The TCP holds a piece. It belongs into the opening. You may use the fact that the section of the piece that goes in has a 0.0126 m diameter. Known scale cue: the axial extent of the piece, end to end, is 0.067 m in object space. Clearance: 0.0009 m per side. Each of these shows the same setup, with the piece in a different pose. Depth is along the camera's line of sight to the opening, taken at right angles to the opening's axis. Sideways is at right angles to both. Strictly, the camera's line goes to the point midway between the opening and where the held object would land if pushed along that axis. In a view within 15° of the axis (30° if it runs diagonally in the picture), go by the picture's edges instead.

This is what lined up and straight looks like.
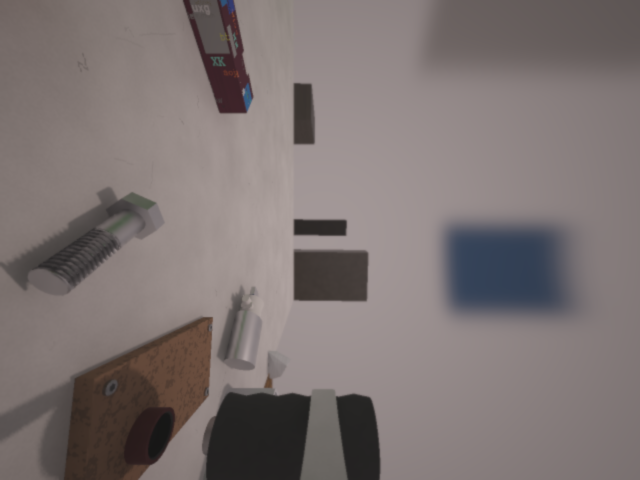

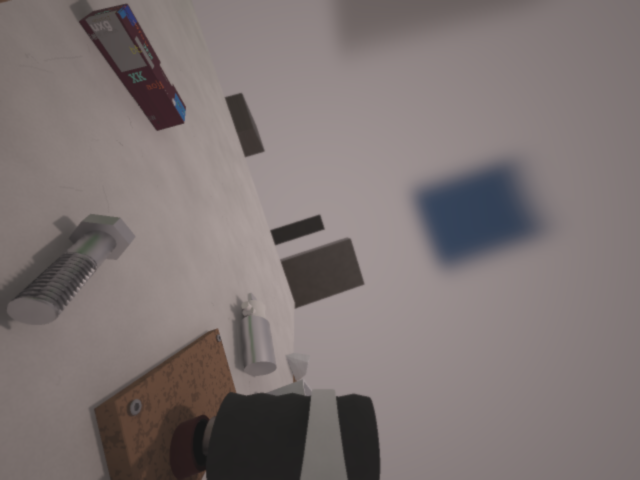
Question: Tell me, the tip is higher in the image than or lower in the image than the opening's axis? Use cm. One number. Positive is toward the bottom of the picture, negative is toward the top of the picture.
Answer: -0.1
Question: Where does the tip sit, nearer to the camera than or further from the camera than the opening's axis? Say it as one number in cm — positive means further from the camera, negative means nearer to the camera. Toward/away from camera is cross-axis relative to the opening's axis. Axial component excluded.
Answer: 0.1
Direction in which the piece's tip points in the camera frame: [-1.00, -0.01, 0.00]
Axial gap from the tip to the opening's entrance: 0.2 cm

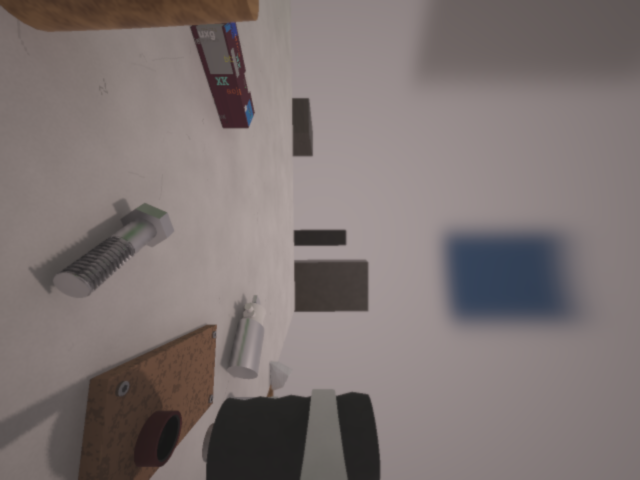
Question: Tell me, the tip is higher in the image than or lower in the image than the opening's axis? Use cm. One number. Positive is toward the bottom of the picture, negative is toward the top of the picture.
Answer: 0.2
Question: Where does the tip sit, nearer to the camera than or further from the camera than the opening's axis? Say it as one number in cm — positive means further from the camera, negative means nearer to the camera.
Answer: -0.2
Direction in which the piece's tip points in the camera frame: [-1.00, 0.05, 0.00]
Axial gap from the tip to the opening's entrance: 1.8 cm

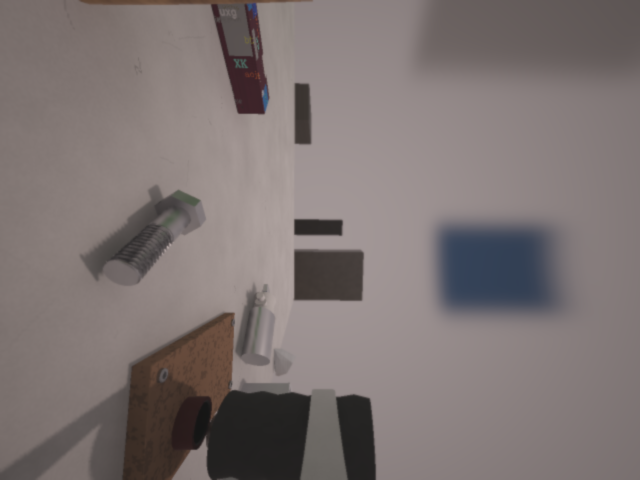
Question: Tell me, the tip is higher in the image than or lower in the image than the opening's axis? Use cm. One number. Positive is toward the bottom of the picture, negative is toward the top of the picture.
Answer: 0.3
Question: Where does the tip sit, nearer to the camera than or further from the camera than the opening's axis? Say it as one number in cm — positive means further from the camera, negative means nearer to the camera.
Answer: 0.2
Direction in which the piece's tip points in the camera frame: [-0.99, 0.03, 0.10]
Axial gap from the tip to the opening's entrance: 0.5 cm

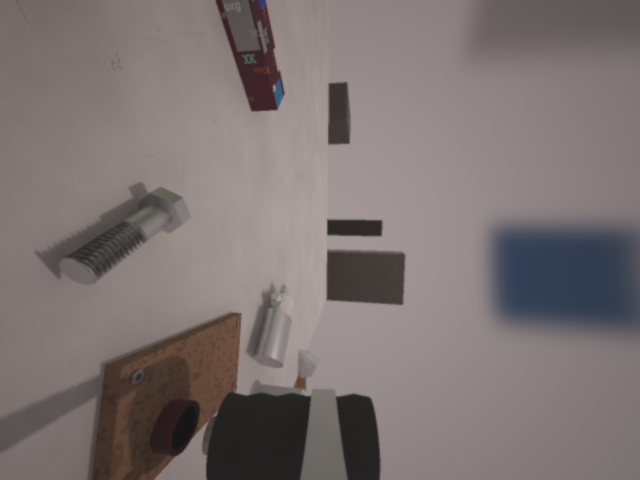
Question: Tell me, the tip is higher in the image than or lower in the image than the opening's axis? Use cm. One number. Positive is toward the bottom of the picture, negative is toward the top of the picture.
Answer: 0.1
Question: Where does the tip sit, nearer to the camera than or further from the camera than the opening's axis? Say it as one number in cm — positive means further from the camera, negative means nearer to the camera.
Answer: 0.2
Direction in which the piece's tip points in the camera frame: [-1.00, -0.01, 0.00]
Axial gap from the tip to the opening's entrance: 1.0 cm

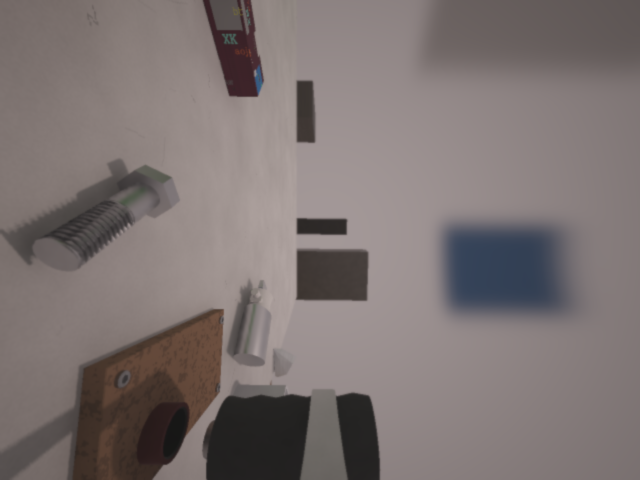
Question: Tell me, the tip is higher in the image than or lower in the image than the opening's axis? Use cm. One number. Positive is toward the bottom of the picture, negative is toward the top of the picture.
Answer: 0.2
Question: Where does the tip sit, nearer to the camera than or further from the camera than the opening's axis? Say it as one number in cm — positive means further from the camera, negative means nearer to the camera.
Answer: 1.3
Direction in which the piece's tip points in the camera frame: [-1.00, 0.03, 0.01]
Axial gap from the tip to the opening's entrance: 0.9 cm

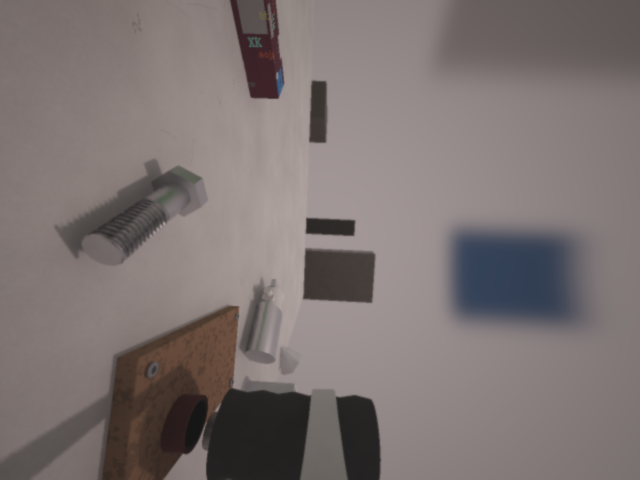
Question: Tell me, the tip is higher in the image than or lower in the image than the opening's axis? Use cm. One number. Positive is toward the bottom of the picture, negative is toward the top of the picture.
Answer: 0.2
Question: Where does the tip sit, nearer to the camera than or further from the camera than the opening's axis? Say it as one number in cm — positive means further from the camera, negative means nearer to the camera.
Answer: 0.8
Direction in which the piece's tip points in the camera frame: [-1.00, -0.06, 0.00]
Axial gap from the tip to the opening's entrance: 0.3 cm

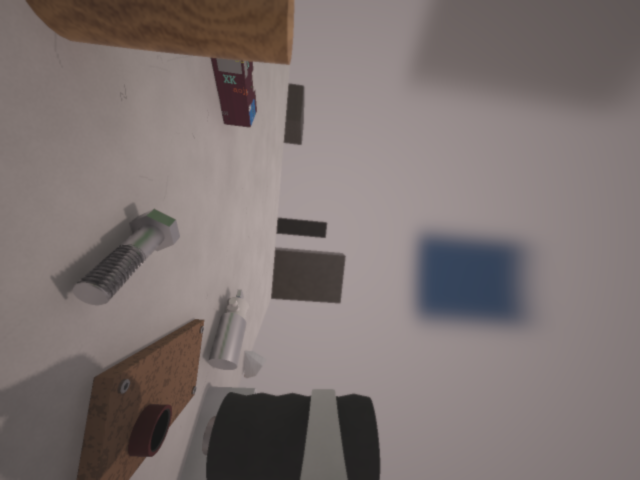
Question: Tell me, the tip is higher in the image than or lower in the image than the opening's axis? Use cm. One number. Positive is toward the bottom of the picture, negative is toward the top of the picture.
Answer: 0.2
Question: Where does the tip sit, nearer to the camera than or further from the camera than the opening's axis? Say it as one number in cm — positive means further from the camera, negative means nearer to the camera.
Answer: -1.4
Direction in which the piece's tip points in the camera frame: [-1.00, -0.01, 0.00]
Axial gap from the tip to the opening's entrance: 2.5 cm
